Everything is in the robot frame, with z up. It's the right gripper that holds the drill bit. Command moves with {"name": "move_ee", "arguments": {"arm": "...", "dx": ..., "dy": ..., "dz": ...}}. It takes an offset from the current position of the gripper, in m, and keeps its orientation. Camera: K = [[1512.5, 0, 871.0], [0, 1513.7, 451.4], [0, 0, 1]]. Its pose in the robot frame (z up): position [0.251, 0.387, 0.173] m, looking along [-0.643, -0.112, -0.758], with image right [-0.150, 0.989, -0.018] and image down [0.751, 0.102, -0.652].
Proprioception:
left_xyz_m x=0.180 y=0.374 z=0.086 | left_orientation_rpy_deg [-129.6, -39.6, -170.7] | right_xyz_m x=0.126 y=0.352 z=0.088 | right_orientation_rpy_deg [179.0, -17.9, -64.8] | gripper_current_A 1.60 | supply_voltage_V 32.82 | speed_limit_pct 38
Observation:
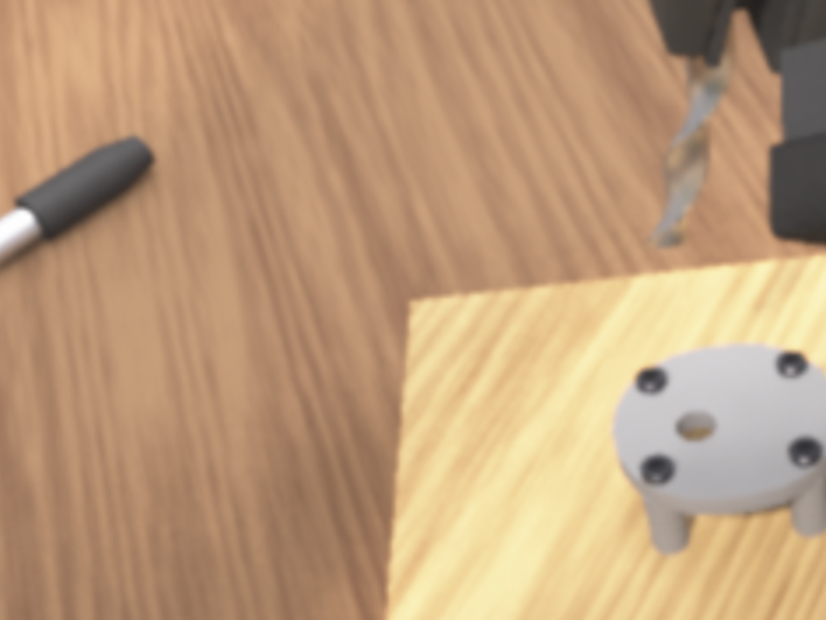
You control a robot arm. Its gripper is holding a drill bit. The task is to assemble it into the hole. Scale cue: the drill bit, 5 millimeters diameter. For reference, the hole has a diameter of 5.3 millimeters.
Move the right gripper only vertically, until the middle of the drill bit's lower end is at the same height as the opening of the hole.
{"name": "move_ee", "arguments": {"arm": "right", "dx": 0.000, "dy": 0.000, "dz": -0.031}}
